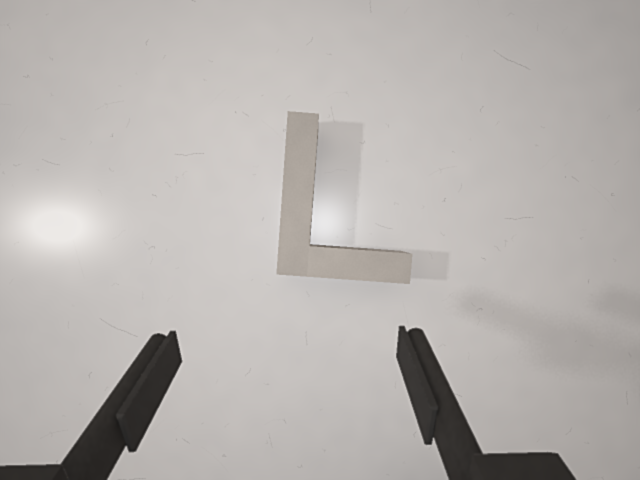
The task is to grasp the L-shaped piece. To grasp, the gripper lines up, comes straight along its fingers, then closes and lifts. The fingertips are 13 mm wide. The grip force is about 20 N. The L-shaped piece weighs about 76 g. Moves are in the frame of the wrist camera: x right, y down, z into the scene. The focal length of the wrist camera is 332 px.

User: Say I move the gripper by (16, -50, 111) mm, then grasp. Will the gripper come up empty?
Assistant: No

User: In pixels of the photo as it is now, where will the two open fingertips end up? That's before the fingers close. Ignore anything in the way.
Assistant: (274, 217) and (381, 215)

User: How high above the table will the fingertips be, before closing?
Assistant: 9 mm
